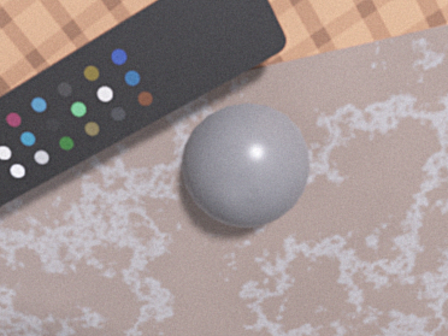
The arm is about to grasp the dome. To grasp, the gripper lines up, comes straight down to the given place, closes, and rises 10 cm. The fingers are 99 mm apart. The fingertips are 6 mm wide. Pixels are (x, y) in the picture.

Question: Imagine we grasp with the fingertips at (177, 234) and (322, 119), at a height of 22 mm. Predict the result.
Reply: It slips out of the fingers as they lift.
